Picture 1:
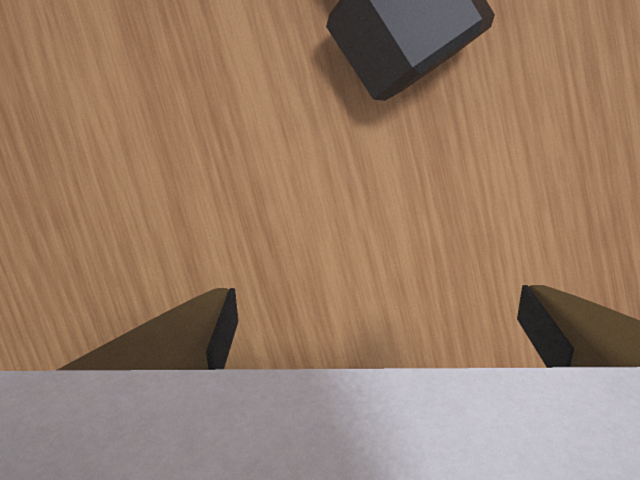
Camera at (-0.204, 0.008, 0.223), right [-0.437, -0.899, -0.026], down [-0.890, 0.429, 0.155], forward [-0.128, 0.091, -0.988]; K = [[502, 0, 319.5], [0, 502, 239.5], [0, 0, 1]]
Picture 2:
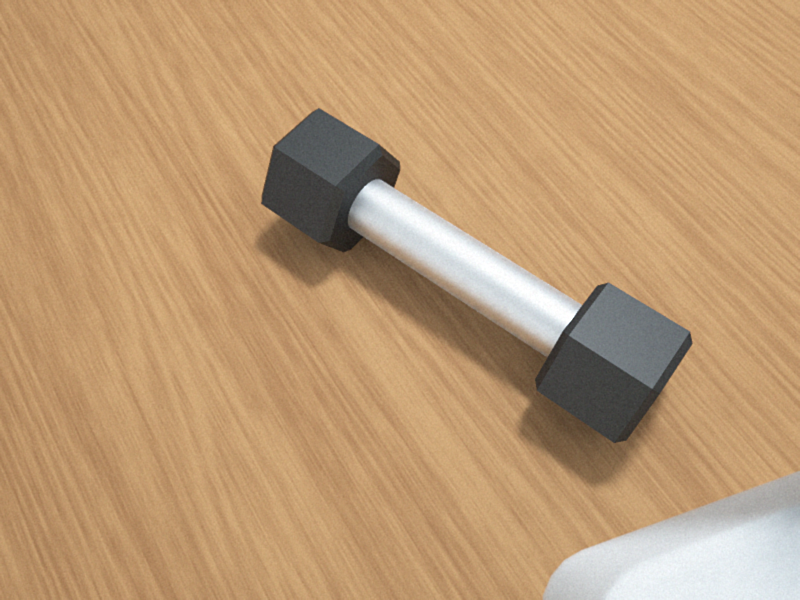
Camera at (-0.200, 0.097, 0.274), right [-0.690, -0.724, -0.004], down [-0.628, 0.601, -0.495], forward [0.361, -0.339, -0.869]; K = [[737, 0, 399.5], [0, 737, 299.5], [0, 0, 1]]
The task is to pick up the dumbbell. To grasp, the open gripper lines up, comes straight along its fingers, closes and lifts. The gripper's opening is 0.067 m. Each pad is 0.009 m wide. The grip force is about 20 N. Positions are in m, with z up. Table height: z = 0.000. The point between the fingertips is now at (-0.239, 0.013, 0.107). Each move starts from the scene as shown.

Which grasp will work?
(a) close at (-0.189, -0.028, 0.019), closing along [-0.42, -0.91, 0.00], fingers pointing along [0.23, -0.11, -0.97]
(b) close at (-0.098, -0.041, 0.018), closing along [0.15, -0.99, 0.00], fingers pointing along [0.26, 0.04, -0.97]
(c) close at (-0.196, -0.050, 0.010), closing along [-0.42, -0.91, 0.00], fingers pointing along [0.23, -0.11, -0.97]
(b)

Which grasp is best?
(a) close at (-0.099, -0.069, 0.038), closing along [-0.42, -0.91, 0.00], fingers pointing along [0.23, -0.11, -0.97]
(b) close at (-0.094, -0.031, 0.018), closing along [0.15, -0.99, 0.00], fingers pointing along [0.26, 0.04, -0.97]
(b)

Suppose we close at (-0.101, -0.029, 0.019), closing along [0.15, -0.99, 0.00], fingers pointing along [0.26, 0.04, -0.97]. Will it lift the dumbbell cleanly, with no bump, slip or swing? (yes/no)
yes
